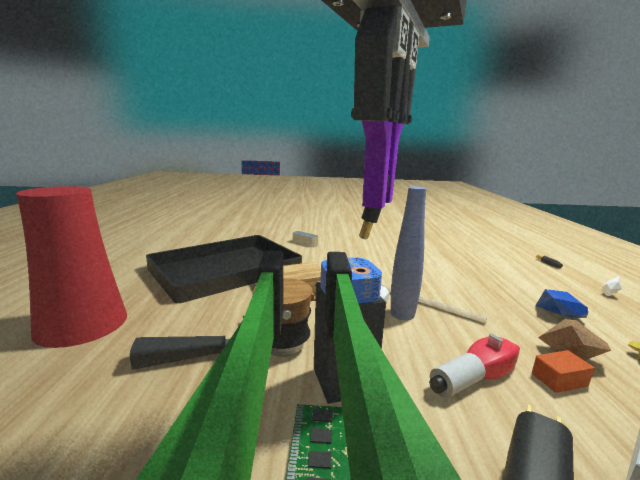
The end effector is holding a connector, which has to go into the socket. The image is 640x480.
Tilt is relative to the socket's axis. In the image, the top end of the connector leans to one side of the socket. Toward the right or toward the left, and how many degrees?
Toward the right, 13°

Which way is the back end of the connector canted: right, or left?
It's canted right.
